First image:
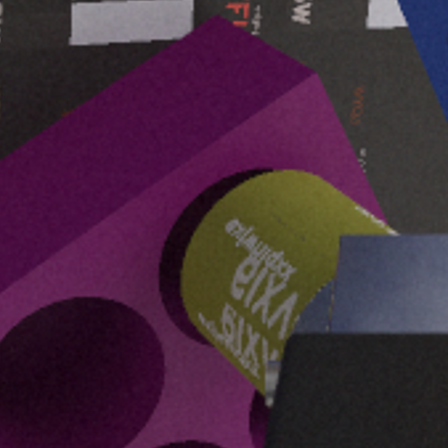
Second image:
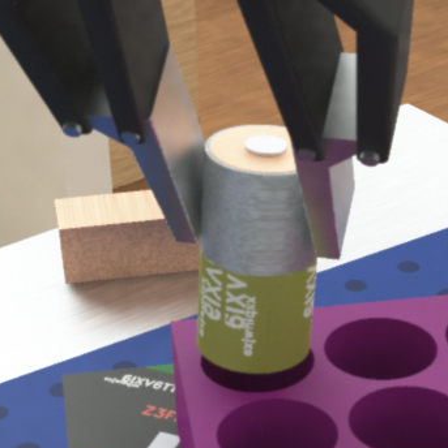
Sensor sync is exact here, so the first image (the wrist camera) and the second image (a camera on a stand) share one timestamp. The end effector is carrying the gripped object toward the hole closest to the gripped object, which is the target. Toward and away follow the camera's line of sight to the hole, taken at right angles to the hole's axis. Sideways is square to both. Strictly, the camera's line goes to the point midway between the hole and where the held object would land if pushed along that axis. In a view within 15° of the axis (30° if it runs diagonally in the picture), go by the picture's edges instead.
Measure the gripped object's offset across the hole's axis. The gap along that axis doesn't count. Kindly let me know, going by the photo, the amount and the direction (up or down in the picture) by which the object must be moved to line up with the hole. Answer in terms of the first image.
Down, 2 mm
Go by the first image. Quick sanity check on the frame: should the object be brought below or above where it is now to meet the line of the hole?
Below
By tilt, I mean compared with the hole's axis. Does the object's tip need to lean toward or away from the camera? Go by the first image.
It needs to lean away from the camera.
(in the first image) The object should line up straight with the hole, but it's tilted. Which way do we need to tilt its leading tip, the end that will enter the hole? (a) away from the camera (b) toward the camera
a
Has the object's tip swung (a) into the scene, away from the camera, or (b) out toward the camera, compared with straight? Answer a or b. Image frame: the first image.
b
